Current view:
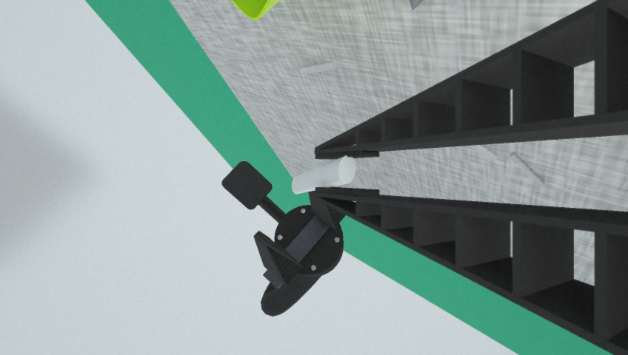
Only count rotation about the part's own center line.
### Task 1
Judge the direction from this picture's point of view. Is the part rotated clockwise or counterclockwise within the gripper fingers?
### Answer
clockwise
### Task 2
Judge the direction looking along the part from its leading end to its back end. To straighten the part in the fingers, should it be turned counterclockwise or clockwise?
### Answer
clockwise
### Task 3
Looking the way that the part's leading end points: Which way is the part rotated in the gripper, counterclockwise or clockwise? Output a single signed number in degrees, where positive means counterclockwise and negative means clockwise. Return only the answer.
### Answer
-11
